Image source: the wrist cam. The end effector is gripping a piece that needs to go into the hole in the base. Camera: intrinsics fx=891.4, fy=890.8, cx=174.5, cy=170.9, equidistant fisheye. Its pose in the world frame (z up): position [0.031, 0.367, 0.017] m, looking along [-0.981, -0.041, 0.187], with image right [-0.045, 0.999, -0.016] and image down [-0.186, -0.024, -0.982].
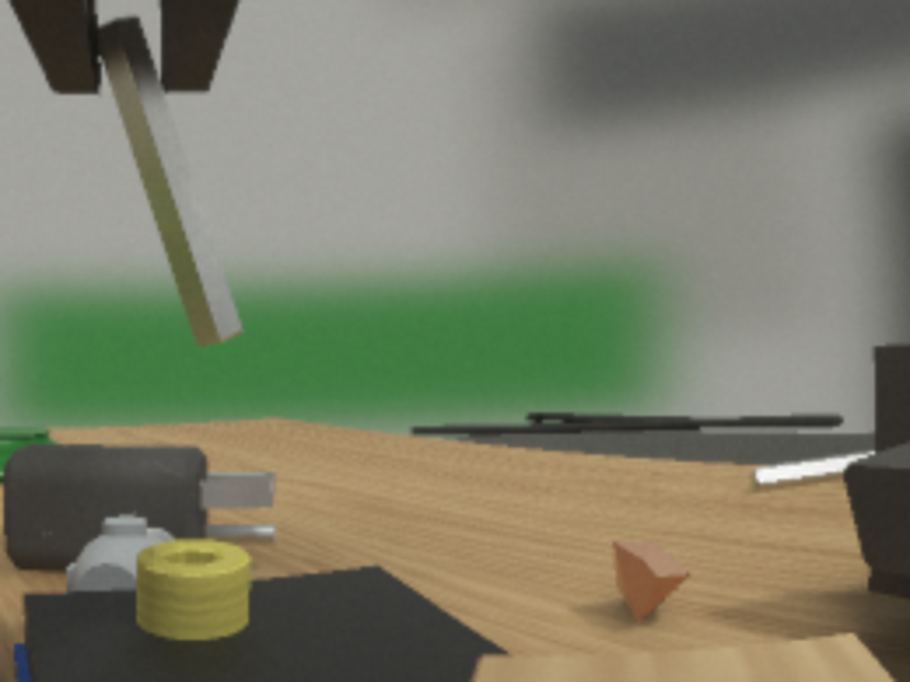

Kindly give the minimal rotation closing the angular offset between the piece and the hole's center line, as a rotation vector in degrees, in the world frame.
[-18, -5, 1]

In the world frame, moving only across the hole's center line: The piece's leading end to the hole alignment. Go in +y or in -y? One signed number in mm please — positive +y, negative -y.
-4

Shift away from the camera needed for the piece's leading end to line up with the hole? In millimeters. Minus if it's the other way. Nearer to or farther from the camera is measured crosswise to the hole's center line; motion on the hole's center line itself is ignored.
3

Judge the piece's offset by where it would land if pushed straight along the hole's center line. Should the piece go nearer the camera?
No

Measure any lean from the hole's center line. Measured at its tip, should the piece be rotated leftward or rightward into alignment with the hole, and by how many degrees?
Leftward, 18.2°

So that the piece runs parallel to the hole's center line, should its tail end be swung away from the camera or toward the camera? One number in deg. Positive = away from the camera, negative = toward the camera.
4.6

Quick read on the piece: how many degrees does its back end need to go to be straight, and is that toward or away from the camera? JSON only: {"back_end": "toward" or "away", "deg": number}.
{"back_end": "away", "deg": 4.6}

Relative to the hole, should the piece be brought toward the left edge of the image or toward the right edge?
It should be brought toward the left edge.

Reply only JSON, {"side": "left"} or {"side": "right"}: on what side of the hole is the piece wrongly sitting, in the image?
{"side": "right"}

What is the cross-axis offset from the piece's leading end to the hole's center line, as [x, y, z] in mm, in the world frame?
[-2.7, -3.9, 0.3]

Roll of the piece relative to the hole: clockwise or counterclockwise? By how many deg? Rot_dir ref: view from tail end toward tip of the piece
Can't tell exactly from this view: somewhere between 33.0° clockwise and 3.0° clockwise. A closer look or another angle would help.

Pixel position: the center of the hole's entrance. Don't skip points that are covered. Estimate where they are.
(192, 555)

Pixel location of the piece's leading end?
(219, 338)

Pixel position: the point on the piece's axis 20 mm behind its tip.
(175, 206)

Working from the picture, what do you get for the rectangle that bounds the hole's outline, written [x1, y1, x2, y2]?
[165, 547, 219, 563]

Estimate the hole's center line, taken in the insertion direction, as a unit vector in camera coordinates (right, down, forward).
[0.00, 0.99, -0.11]

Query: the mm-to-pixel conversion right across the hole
6.7

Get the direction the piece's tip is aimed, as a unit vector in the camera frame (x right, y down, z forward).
[0.31, 0.95, -0.04]

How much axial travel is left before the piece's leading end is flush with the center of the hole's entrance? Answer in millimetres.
33 mm

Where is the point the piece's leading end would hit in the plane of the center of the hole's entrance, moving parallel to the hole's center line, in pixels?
(218, 561)
